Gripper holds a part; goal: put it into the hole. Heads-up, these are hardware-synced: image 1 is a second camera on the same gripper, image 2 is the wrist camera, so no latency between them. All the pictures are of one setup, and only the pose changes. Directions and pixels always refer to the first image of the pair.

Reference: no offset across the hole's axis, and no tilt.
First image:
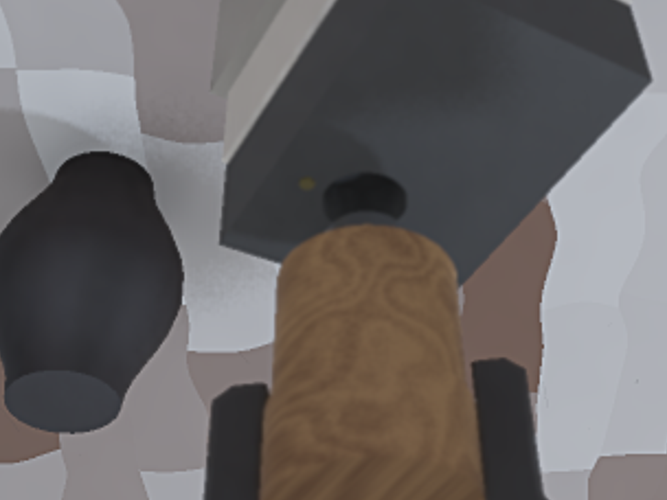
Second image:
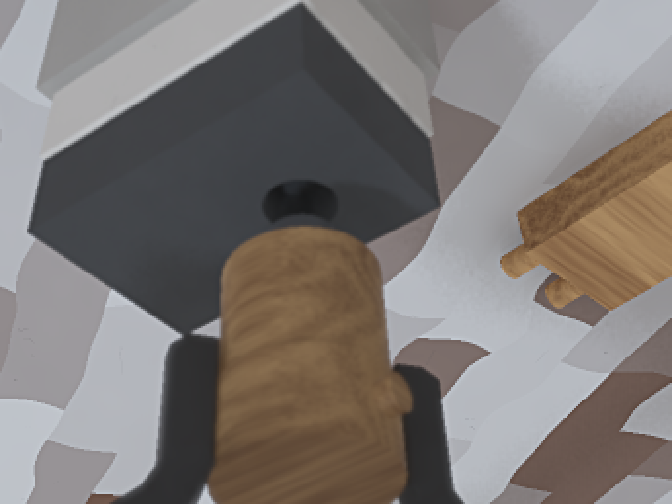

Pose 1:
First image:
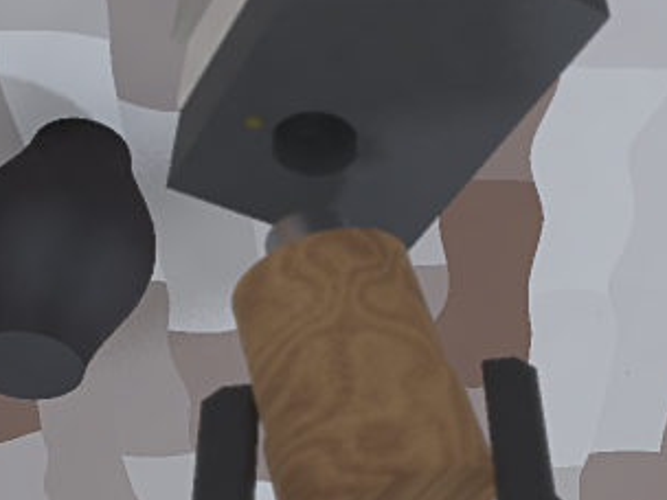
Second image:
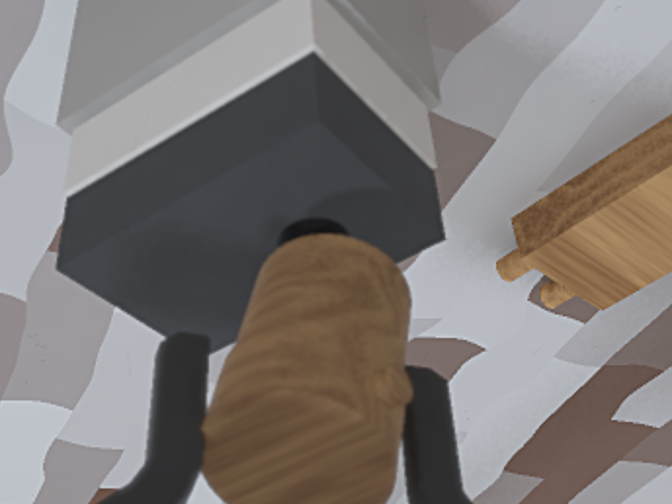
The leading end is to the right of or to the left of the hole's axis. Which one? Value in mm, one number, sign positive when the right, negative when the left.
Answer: -0.6
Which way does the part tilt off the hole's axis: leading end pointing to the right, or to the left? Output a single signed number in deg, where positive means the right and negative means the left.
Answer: -18
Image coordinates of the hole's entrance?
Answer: (314, 144)
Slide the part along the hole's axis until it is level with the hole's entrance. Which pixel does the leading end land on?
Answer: (308, 180)
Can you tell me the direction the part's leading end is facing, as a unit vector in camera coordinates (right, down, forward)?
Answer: [-0.33, -0.75, 0.57]
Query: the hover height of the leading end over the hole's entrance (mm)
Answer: 9.7 mm

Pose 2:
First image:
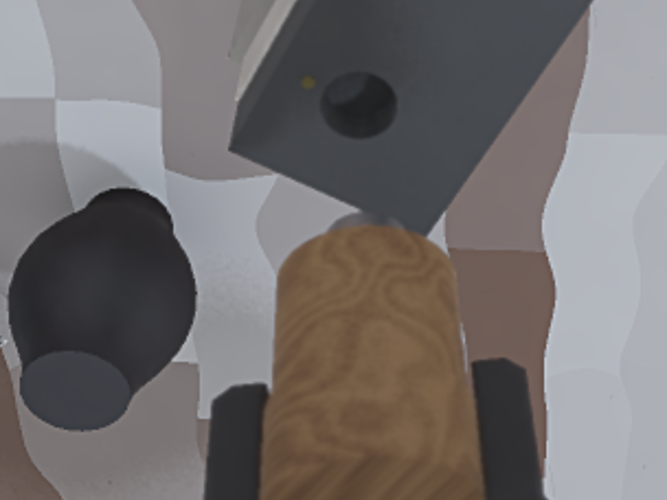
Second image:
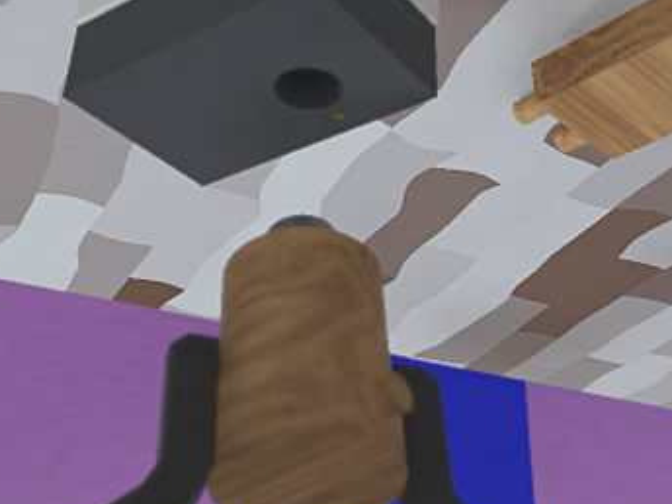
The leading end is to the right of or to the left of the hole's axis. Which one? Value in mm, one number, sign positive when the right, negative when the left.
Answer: 1.3
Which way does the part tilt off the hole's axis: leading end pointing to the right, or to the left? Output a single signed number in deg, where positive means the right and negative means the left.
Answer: -2
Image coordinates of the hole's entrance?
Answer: (359, 105)
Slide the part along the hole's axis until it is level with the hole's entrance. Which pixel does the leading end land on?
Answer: (367, 123)
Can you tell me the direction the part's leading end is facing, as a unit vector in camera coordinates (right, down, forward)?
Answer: [-0.07, -0.70, 0.71]
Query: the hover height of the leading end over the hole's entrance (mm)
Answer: 30.2 mm

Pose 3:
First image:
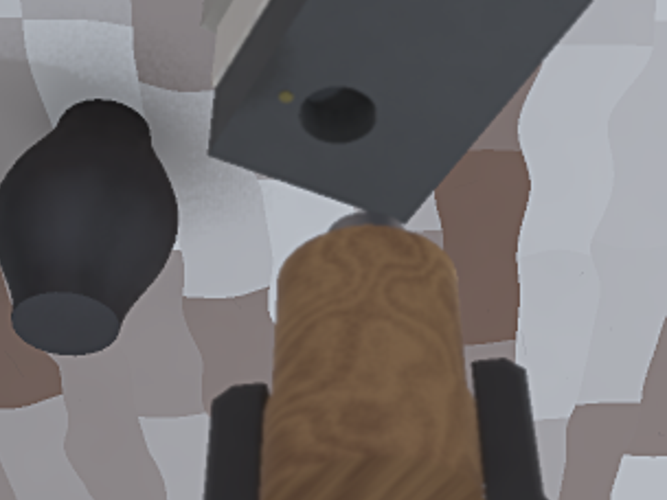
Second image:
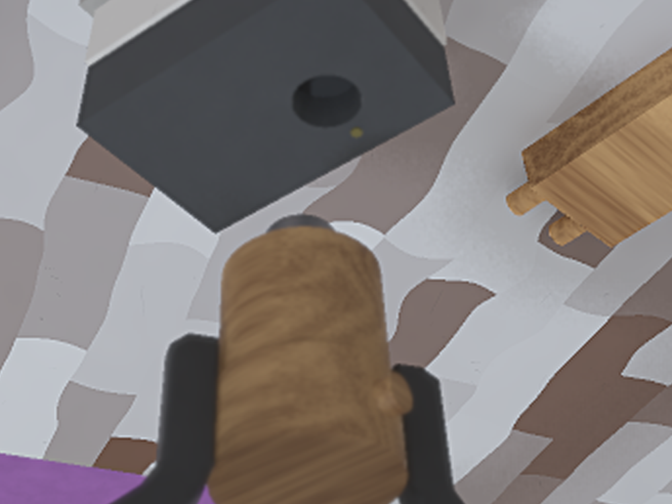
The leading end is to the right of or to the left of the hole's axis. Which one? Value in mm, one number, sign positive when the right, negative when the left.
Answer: 3.7
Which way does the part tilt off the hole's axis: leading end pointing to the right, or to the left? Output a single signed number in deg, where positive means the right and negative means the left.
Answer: 0
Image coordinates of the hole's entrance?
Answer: (338, 115)
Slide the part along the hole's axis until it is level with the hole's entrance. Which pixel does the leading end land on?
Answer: (362, 96)
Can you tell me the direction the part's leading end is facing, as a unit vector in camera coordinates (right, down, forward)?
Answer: [-0.07, -0.70, 0.71]
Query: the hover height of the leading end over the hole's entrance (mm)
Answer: 28.2 mm

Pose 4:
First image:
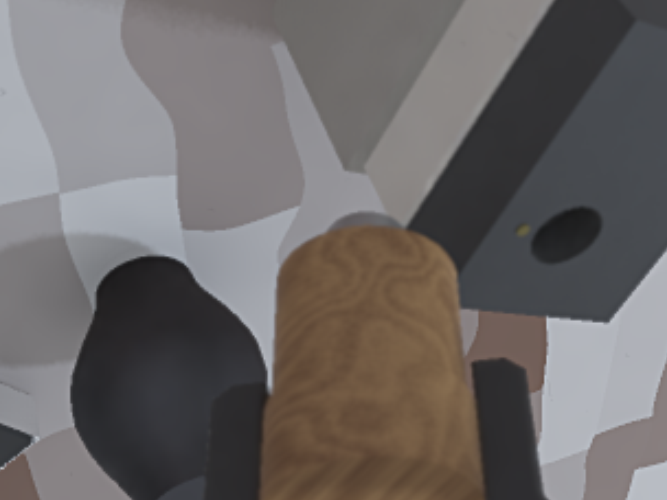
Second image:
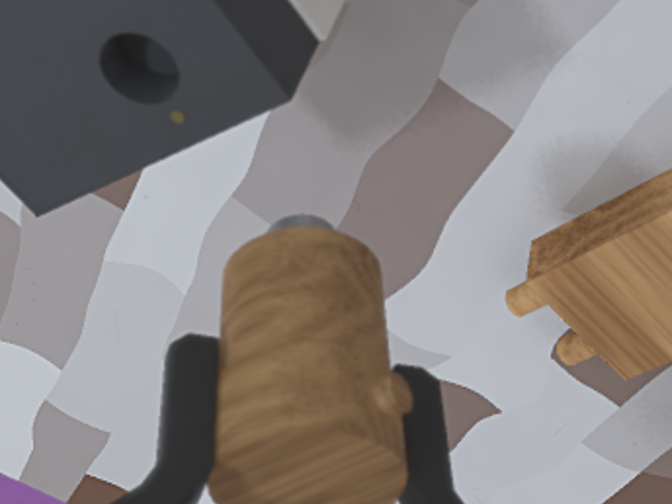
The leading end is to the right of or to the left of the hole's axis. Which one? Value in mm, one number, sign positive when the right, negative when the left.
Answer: -24.9
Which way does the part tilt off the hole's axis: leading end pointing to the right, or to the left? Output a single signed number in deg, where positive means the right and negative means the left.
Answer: 17
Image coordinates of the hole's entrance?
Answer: (566, 235)
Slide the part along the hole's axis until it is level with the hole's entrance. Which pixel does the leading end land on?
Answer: (361, 229)
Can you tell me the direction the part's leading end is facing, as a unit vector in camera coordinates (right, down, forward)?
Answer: [-0.07, -0.70, 0.71]
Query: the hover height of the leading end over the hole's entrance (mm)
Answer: 1.7 mm

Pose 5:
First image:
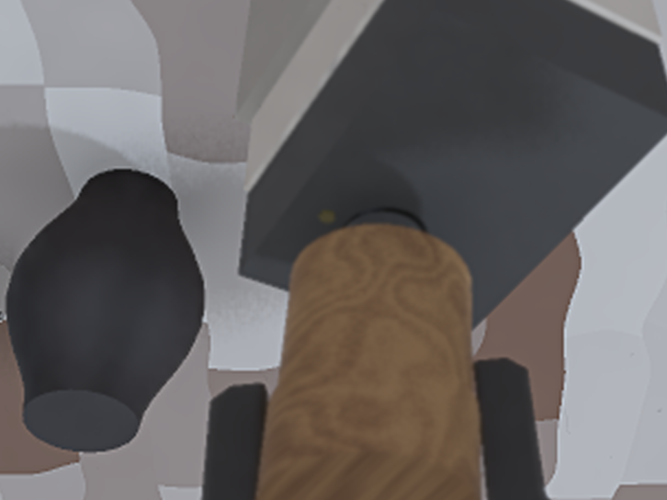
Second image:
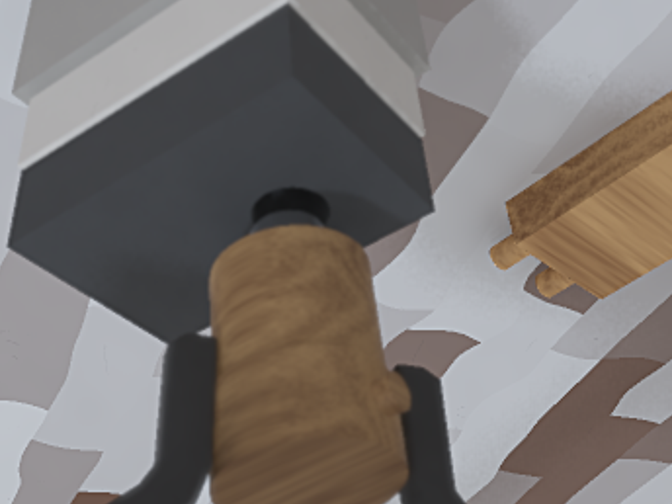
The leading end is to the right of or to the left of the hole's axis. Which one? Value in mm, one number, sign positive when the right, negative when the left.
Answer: -0.2
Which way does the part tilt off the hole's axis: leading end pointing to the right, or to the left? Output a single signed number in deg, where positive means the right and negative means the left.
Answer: 2
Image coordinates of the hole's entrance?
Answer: (384, 236)
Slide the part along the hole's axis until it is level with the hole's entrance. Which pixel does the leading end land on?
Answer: (383, 227)
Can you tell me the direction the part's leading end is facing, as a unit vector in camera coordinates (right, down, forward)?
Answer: [0.00, -0.68, 0.73]
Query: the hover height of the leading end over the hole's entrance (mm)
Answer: 2.2 mm
